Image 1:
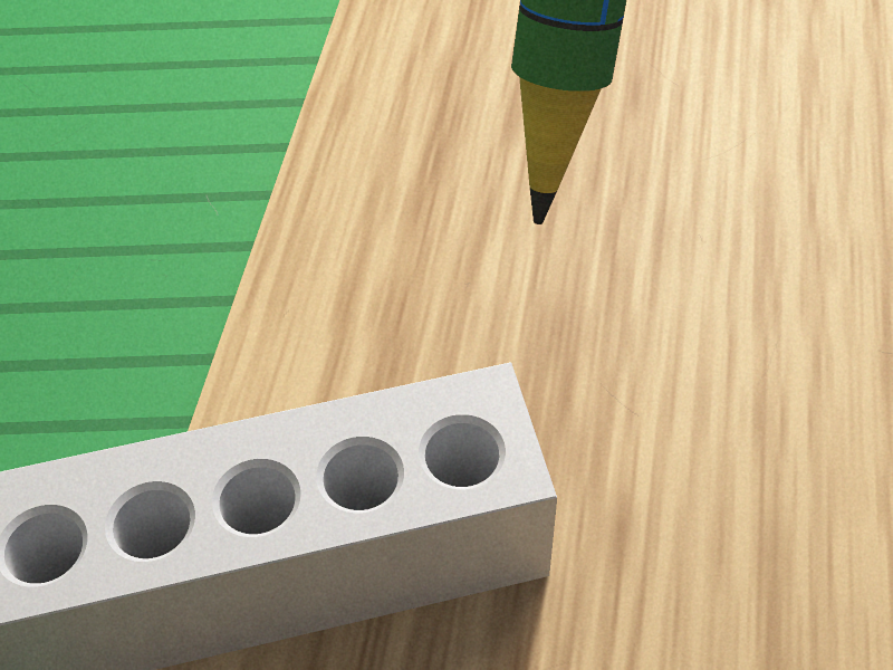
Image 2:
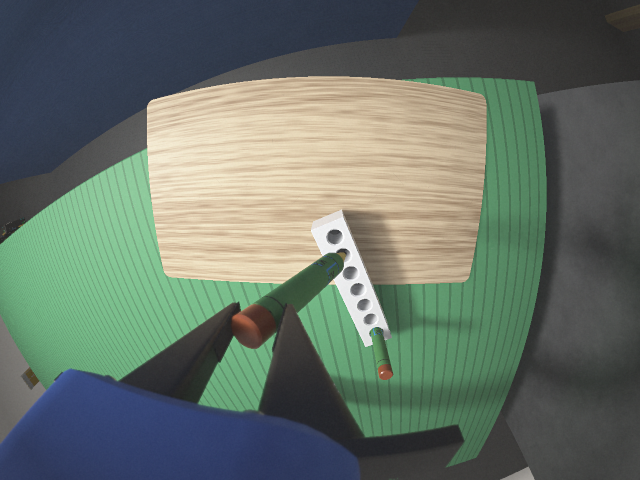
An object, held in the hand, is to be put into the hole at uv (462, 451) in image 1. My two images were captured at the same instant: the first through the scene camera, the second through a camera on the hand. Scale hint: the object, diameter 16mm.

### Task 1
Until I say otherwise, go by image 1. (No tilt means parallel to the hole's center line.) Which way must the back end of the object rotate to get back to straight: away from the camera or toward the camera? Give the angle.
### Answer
Toward the camera, 22°

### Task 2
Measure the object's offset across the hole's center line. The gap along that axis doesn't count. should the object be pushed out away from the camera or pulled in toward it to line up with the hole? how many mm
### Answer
pushed out away from the camera, 8.3 mm

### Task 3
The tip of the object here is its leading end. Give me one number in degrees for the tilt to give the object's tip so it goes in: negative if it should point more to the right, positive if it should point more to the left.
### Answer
-6°

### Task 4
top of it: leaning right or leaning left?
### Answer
right

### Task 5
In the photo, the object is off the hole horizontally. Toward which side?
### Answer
The right side
